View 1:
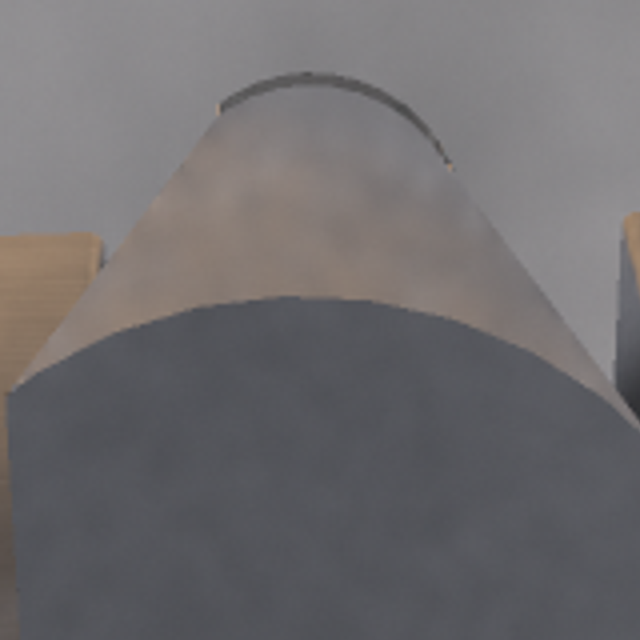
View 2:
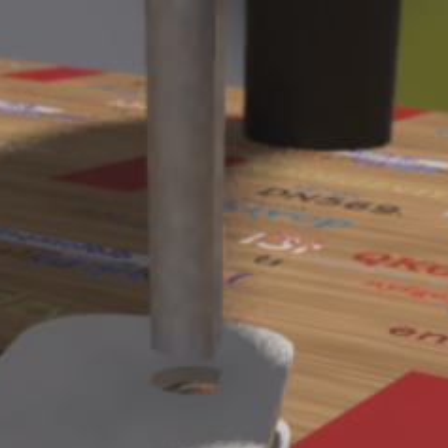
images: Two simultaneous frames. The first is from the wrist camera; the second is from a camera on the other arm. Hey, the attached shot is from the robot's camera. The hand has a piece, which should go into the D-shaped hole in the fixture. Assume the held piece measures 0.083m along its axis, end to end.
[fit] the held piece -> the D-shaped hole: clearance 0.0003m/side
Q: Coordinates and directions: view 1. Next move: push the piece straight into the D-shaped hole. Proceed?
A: Yes. It's lined up and straight, so slide it straight in.
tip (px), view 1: (311, 241)
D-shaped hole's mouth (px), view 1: (311, 225)
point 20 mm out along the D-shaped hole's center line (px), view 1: (312, 269)
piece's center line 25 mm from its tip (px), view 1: (310, 306)
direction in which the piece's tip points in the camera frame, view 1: [-0.04, -0.16, 0.99]
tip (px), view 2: (193, 345)
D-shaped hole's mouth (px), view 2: (193, 379)
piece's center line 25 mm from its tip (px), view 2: (193, 205)
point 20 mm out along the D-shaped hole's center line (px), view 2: (192, 272)
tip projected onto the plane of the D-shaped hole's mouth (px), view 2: (193, 379)
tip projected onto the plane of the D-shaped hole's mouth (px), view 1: (310, 228)
